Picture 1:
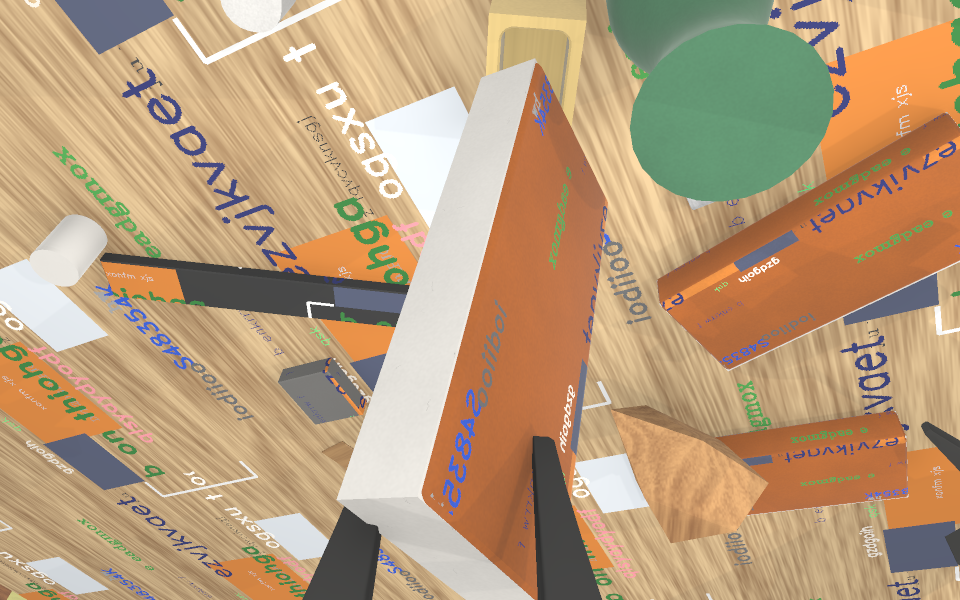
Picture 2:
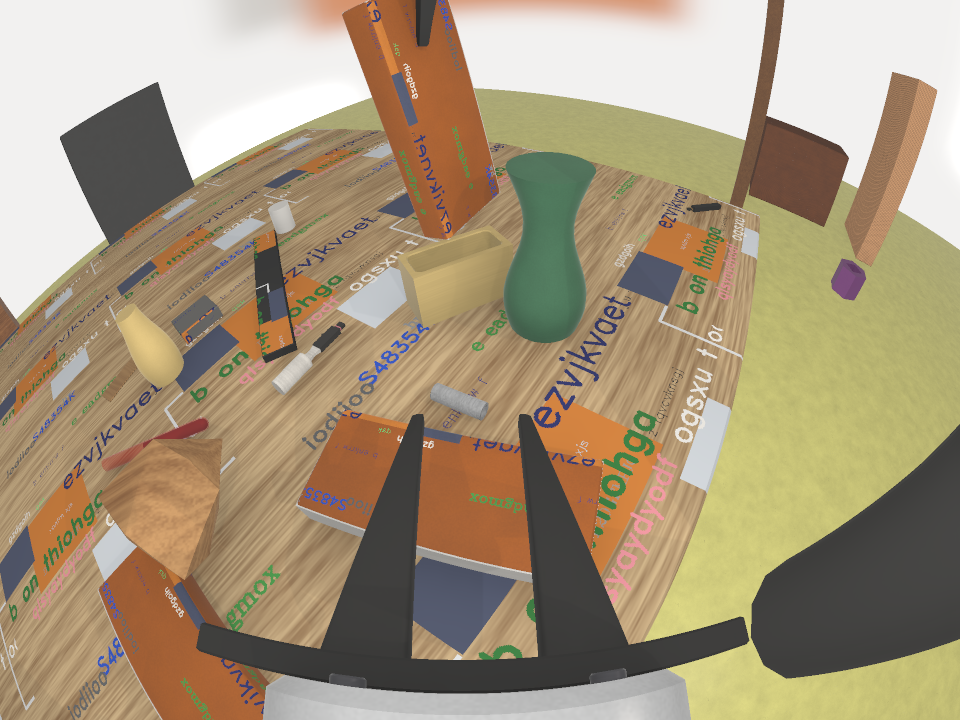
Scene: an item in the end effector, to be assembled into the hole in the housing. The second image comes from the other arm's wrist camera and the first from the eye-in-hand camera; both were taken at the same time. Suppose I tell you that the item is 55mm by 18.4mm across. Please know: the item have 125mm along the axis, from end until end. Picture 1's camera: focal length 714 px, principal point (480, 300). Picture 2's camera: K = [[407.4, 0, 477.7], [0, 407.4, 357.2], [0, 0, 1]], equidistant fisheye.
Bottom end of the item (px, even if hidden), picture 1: (548, 146)
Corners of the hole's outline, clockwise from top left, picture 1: (501, 27), (570, 33), (550, 193), (491, 188)
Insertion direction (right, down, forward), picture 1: [0.10, -0.67, 0.74]
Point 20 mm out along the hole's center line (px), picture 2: (451, 221)
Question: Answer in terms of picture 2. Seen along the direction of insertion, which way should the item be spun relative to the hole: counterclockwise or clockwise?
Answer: It should be spun clockwise.
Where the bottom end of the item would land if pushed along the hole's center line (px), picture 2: (467, 251)
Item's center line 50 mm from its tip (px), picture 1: (521, 271)
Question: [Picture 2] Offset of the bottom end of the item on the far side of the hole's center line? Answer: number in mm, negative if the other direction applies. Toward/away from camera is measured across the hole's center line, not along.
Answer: -4.3
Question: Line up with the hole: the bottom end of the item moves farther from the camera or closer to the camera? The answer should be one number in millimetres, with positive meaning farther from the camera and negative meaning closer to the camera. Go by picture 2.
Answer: 4.3
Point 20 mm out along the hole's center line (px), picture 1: (524, 148)
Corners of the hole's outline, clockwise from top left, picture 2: (405, 256), (487, 229), (503, 243), (417, 273)
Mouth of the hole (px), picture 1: (527, 117)
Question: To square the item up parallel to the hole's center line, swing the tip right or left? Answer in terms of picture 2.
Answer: Left
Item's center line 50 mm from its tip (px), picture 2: (439, 132)
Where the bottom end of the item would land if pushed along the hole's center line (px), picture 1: (551, 104)
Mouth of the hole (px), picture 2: (454, 249)
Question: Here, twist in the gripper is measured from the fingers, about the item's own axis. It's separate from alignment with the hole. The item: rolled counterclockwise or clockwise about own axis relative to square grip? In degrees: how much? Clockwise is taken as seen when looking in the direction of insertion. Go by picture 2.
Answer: Counterclockwise, 31 degrees
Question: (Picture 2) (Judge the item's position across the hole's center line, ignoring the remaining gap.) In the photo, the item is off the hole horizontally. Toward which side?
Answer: The right side
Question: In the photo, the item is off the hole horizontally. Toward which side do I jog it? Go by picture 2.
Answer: The left side
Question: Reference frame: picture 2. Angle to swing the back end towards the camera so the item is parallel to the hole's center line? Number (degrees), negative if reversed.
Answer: 1
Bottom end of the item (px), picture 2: (464, 213)
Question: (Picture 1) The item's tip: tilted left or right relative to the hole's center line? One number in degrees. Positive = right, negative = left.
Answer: 5
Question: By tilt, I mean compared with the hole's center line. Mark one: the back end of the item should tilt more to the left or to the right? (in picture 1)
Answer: right
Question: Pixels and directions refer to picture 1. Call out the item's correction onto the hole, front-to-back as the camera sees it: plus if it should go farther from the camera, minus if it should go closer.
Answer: +5.2 mm
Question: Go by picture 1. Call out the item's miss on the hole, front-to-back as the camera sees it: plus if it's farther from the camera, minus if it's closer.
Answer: -5.2 mm
